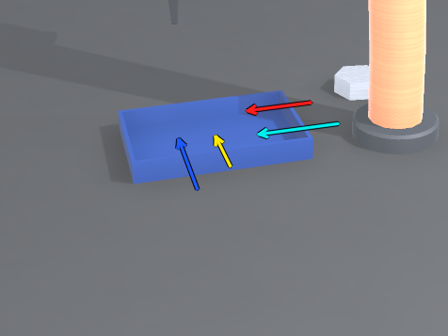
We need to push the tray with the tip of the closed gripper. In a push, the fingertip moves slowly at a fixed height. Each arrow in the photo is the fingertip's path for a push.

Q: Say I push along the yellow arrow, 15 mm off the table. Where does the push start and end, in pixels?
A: From [230, 166] to [215, 136]

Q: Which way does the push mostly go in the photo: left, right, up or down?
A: up

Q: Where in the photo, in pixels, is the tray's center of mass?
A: [212, 138]

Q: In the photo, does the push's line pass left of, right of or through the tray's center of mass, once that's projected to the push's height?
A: Through it

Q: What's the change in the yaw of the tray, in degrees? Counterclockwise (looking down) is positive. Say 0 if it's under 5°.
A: 0
